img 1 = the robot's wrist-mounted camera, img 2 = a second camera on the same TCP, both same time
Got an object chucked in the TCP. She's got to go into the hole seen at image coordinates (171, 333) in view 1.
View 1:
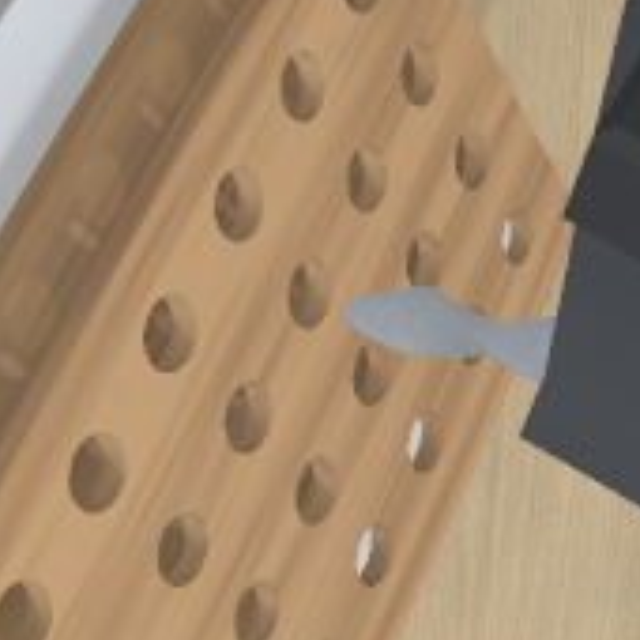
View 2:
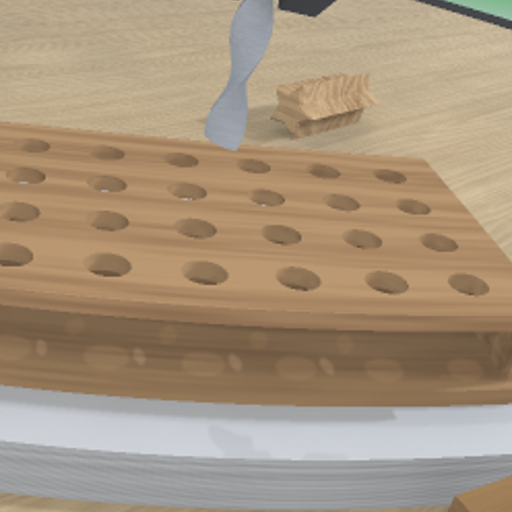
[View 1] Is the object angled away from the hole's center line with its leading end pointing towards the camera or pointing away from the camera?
Away
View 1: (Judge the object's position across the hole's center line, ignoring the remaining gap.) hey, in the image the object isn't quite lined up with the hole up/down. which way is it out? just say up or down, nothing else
up
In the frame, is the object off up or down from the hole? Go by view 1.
up
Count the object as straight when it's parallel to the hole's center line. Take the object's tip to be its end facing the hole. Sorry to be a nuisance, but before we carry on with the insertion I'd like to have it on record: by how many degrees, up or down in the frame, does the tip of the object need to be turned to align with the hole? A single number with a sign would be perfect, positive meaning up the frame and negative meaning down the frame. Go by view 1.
-4°
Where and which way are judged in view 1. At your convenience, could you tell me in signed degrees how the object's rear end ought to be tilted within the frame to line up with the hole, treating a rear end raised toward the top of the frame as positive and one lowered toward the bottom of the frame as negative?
+4°
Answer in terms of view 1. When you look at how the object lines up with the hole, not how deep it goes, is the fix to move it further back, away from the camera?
Yes
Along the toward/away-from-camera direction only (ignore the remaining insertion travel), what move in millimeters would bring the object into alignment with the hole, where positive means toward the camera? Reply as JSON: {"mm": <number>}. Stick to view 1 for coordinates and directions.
{"mm": -5.5}
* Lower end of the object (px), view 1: (365, 309)
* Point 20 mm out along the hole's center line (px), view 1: (280, 349)
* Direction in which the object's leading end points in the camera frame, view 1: [-0.70, -0.25, 0.67]
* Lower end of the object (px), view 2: (220, 142)
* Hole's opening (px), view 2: (204, 272)
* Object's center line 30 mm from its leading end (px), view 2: (256, 9)
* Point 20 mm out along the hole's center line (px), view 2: (218, 197)
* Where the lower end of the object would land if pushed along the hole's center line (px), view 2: (194, 288)
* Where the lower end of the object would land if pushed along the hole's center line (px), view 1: (151, 283)
